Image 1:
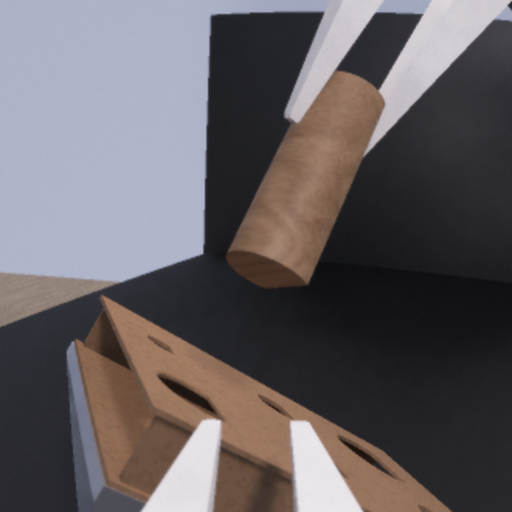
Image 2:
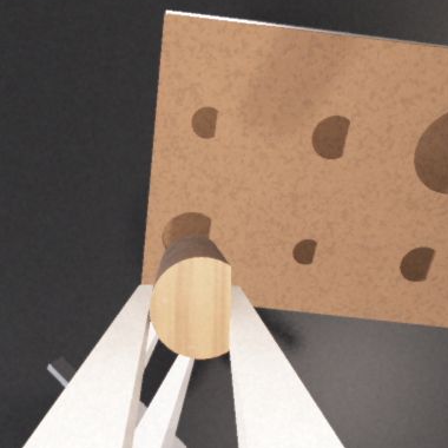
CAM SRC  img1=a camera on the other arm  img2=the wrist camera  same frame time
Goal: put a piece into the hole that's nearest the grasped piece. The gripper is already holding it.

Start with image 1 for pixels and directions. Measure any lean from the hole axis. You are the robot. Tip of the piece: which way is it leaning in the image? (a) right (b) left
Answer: a
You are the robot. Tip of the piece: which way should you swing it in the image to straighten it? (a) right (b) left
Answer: b
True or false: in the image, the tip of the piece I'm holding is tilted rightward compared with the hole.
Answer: True
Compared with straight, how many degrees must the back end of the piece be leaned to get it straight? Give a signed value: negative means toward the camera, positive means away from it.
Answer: -17.9°
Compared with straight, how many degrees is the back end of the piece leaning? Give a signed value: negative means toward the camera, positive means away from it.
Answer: +17.9°
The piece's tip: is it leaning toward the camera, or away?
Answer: toward
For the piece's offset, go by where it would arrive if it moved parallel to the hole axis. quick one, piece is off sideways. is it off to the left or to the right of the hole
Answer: to the left
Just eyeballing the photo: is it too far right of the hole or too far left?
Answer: It's too far left.
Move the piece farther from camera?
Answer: No
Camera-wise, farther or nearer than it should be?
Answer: Farther
